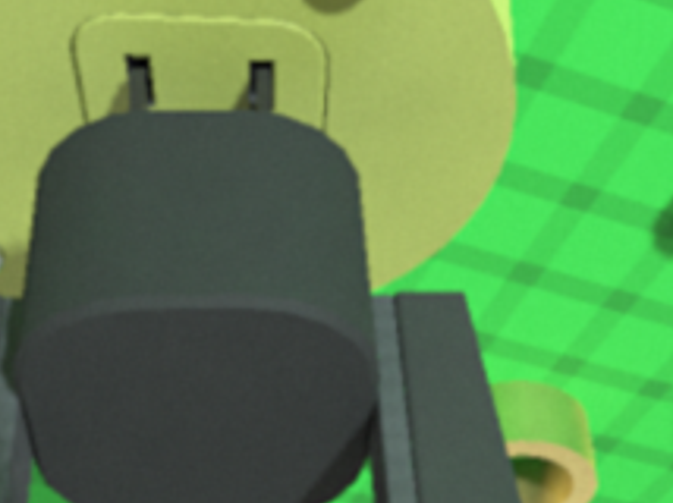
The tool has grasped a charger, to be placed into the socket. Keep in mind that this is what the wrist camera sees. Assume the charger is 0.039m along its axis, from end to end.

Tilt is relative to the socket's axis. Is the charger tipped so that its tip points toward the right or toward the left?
Its tip points toward the left.
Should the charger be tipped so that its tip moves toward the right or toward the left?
Its tip should move toward the right.
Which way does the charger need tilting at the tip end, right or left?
Right
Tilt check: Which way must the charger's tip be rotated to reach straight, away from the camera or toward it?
The tip must be rotated 6° toward the camera.
